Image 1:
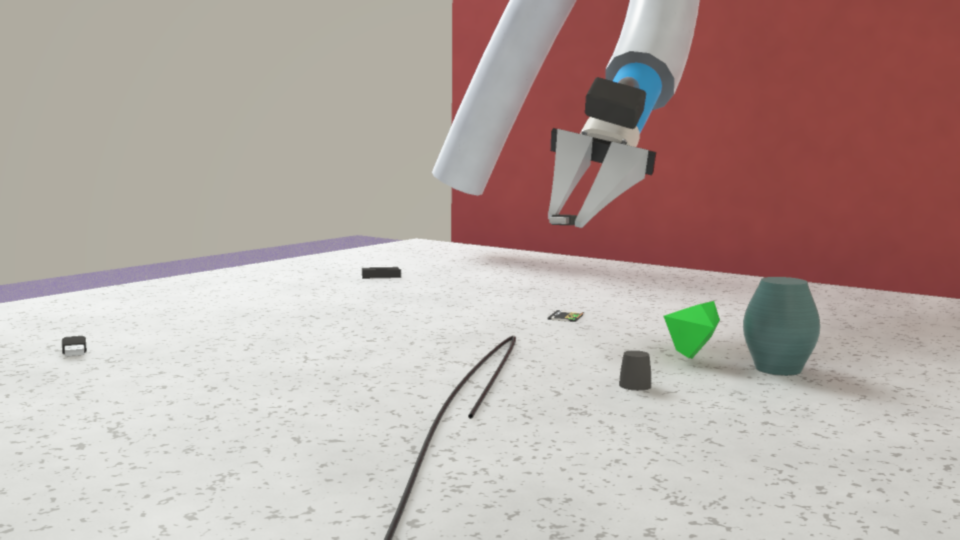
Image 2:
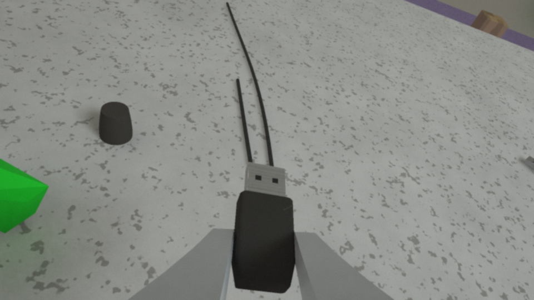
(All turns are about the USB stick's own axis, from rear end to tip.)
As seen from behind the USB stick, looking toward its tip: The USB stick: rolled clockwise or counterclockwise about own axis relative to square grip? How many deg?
Clockwise, 11.9°

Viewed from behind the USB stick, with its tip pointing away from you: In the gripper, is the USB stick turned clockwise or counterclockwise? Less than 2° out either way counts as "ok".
Clockwise

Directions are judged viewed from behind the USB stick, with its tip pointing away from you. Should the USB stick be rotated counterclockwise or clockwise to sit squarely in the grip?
Counterclockwise

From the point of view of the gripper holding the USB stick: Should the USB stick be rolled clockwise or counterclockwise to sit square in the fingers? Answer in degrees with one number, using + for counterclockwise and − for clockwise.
11.9
